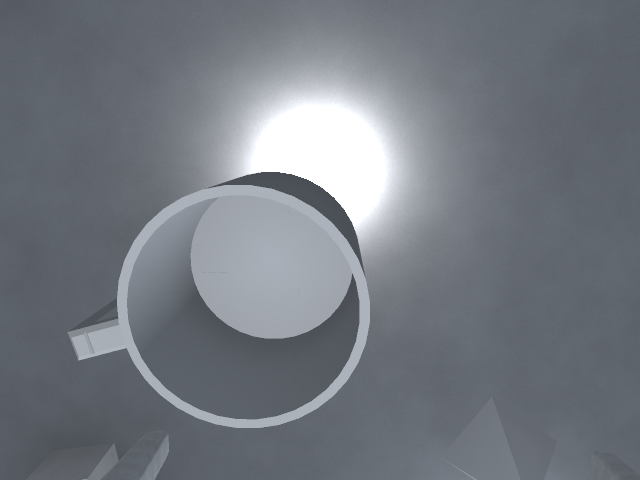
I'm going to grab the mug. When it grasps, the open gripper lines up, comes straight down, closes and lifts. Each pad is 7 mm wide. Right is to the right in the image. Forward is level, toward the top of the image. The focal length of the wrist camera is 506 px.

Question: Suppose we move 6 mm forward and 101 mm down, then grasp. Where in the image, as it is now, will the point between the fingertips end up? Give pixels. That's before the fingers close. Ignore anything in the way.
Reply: (358, 286)

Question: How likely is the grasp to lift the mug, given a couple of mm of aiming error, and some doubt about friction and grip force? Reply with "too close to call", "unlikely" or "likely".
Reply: likely

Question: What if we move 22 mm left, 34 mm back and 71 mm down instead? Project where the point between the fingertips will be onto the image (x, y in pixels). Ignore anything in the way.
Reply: (298, 417)

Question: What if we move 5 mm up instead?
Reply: (378, 466)
